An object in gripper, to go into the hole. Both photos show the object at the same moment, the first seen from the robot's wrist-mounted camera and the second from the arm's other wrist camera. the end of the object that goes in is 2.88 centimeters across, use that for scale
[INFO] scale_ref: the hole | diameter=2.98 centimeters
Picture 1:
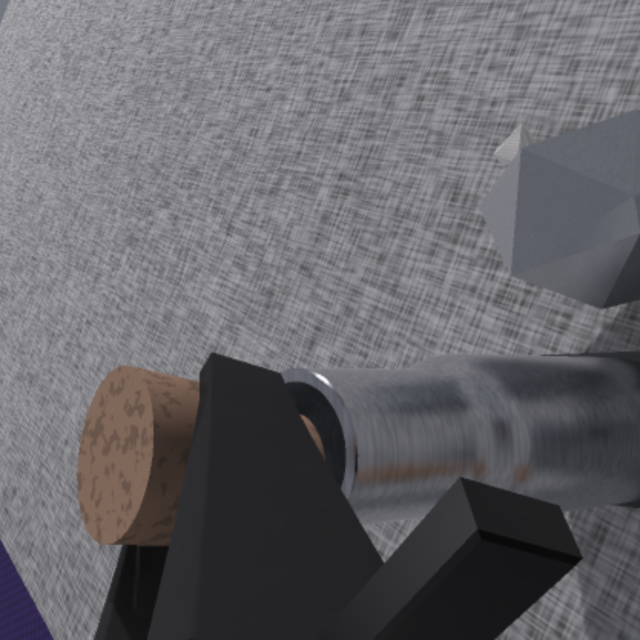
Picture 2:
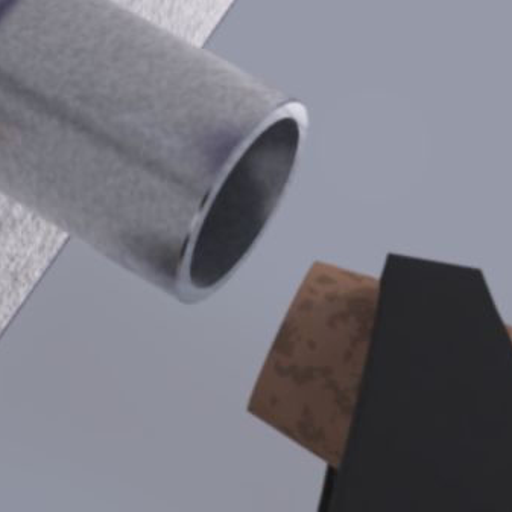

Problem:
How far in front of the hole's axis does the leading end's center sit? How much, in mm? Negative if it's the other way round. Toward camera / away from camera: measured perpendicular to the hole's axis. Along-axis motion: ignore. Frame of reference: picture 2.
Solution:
2.2

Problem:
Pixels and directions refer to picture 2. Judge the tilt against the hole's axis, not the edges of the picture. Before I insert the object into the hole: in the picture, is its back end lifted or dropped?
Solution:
Lifted

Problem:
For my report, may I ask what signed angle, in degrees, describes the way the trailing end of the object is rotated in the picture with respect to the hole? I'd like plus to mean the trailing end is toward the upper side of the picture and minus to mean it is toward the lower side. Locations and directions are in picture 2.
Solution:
+5.5°

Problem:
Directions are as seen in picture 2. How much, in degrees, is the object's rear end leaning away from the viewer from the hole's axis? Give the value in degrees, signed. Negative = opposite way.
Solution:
8.3

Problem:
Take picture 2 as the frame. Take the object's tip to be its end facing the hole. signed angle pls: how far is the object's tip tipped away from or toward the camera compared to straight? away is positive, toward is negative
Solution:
-8.3°
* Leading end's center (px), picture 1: (286, 473)
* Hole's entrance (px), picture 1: (297, 449)
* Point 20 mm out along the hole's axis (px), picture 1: (224, 454)
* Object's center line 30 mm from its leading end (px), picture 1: (151, 456)
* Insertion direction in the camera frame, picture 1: [0.83, 0.07, 0.56]
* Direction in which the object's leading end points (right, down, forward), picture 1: [0.87, 0.21, 0.45]
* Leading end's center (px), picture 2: (282, 334)
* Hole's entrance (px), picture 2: (247, 203)
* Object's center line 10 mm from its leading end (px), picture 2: (344, 363)
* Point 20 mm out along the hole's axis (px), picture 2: (358, 266)
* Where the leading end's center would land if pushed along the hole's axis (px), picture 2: (195, 282)
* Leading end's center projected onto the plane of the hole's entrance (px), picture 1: (343, 468)

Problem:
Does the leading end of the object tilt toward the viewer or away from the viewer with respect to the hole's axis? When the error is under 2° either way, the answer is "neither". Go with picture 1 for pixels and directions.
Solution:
Toward

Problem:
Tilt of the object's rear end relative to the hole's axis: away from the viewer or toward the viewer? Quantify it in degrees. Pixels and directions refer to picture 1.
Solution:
Away, 4.0°
